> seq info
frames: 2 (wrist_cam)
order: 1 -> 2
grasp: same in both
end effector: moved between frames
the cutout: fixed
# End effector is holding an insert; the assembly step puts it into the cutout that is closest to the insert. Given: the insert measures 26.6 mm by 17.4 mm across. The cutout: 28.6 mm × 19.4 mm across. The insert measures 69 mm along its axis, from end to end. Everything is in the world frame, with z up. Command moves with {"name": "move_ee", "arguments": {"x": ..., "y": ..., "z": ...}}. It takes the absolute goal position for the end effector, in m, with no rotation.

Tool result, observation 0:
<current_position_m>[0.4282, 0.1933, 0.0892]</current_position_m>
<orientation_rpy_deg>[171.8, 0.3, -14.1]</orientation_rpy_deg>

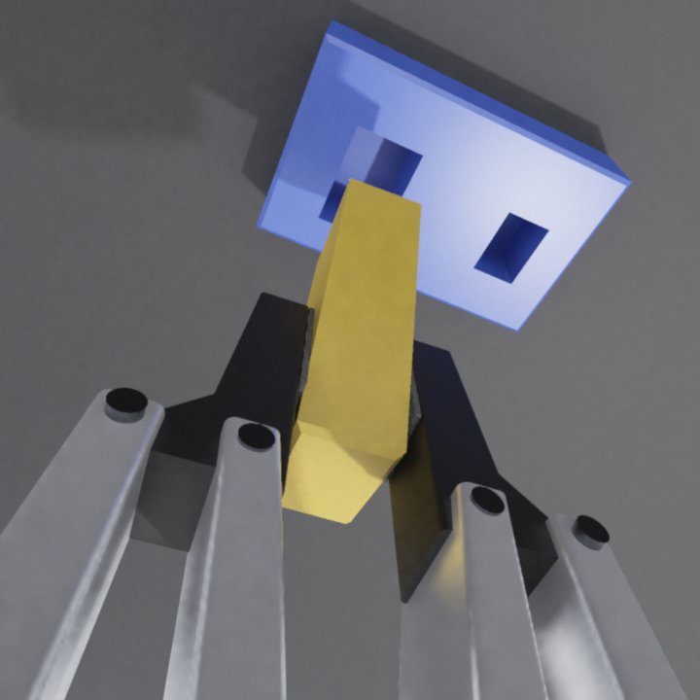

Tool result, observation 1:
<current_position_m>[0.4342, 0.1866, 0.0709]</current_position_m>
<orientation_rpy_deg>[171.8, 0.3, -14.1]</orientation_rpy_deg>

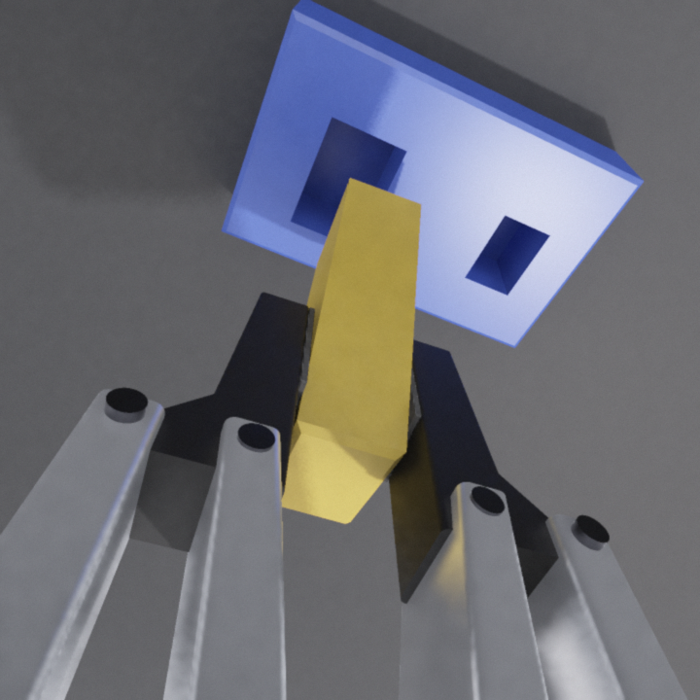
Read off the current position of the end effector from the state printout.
[0.4342, 0.1866, 0.0709]
